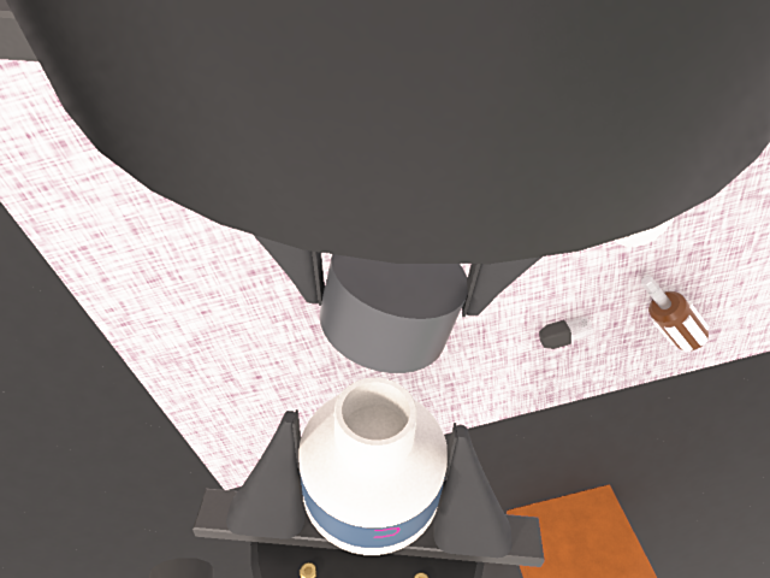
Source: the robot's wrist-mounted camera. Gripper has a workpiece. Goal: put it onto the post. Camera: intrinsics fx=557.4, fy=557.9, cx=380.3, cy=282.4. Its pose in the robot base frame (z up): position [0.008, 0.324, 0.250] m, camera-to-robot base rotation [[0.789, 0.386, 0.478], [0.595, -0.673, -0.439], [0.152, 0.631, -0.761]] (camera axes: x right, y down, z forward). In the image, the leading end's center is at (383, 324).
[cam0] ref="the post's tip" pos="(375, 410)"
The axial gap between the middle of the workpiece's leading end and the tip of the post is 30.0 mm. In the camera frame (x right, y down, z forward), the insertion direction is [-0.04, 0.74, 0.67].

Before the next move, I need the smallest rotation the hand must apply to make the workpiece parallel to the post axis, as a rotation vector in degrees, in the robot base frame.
[1, 0, 11]
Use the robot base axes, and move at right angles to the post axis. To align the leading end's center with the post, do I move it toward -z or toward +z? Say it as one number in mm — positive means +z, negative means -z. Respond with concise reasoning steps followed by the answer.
Move to the right ≈ -0.5 mm, along [0.81, 0.56, 0.20]
Move further from the camera ≈ 0.0 mm, along [0.13, 0.16, -0.98]
z: -0.5 × 0.2 + 0.0 × -0.98 = -0.1 mm
Answer: -0.1
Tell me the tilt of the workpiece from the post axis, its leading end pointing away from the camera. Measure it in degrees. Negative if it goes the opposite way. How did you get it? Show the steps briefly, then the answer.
If it were straight, the workpiece would be seen about 43° from end-on
It's seen about 47° from end-on
Its tail end leans 47 - 43 = 4° further from the camera, so its leading end points nearer to the camera
Answer: -4
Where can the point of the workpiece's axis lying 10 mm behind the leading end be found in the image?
(395, 287)
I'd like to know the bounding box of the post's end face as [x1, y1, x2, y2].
[335, 377, 415, 445]
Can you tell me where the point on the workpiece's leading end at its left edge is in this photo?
(319, 311)
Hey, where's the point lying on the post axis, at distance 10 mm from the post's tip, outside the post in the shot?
(377, 384)
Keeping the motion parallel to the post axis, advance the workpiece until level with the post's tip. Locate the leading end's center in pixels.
(377, 410)
